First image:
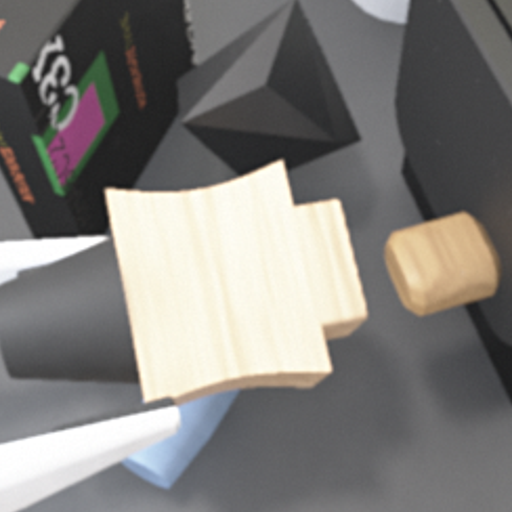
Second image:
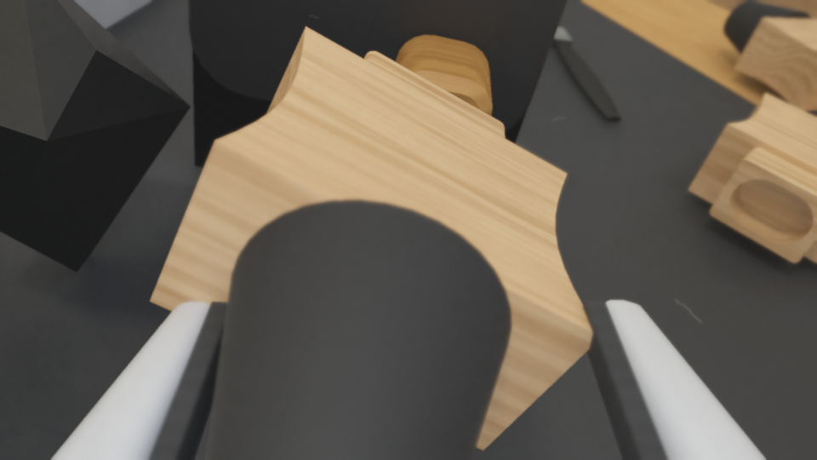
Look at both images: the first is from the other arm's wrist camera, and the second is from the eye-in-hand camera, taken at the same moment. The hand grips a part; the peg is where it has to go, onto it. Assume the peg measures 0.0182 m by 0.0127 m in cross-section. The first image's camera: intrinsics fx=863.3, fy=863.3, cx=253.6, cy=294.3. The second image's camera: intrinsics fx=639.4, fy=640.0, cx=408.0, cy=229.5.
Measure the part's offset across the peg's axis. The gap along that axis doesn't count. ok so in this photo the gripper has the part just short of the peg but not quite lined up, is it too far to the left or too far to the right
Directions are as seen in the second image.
too far to the left
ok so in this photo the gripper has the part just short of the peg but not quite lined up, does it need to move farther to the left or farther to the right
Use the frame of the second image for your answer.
farther to the right
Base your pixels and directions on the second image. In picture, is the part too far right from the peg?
No
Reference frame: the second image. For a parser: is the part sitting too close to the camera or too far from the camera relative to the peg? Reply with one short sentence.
It is too close to the camera.
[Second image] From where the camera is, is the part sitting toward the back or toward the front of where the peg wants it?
front
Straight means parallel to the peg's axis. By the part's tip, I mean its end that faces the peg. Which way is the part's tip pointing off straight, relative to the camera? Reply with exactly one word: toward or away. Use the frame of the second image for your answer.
away
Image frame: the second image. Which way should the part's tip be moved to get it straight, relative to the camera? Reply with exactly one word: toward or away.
toward
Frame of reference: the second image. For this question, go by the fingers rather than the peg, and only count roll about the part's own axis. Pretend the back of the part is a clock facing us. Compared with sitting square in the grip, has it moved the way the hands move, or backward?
It has moved the way the hands move, 29°.
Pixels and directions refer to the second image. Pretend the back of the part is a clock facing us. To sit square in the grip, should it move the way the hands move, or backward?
It should move backward, 29°.
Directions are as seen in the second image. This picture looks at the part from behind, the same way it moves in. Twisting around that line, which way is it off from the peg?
Clockwise.
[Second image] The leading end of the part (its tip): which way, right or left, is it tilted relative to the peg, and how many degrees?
Right, 3°
